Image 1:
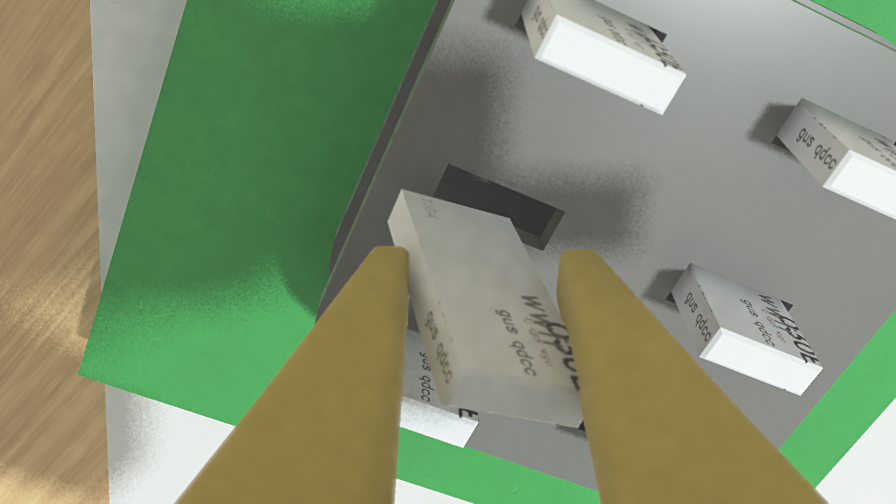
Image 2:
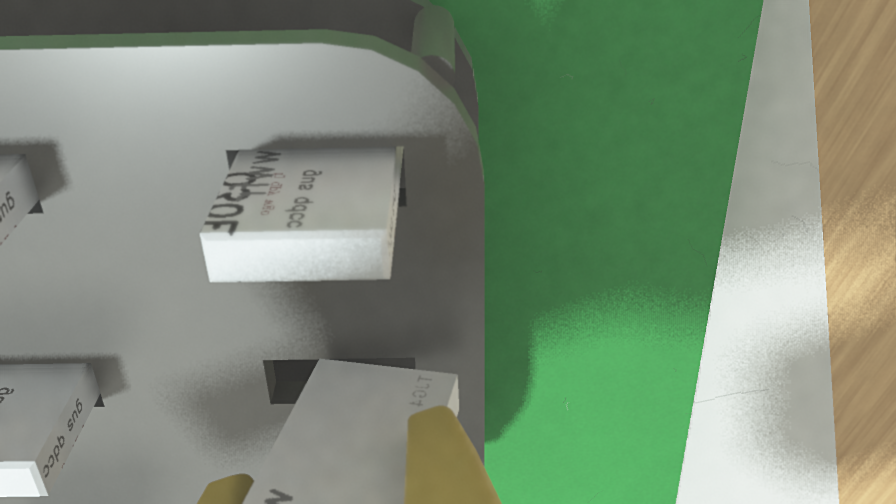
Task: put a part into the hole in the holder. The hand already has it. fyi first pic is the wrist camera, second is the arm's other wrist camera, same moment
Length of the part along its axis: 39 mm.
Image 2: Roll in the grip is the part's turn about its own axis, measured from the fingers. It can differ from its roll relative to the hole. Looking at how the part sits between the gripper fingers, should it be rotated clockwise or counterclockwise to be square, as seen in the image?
Counterclockwise
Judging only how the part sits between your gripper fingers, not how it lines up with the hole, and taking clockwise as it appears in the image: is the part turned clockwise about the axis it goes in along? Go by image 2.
Yes
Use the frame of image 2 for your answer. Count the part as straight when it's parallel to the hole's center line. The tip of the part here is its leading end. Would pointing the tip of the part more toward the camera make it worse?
Yes
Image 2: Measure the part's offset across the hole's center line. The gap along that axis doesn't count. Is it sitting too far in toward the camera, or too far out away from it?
Too far in toward the camera
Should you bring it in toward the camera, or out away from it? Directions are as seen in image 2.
Out away from it
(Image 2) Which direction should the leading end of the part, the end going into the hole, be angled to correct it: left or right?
left
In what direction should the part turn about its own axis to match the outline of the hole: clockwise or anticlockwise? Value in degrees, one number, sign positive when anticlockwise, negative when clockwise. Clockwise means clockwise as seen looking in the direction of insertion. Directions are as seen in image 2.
-1
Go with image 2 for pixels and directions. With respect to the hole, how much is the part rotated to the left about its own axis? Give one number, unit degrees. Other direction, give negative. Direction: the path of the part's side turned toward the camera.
1
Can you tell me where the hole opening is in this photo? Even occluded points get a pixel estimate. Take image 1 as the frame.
(497, 208)
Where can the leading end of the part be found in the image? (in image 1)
(448, 218)
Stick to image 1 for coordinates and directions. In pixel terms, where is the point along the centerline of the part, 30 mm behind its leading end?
(502, 350)
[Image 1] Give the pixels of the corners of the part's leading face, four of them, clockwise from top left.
(403, 191), (503, 218), (491, 242), (392, 217)
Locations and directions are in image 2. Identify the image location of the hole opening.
(341, 381)
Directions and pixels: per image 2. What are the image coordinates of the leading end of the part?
(390, 380)
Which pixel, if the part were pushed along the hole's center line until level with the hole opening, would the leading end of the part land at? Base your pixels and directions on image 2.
(391, 363)
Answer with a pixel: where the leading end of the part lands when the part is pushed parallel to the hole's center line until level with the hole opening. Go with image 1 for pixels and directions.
(448, 207)
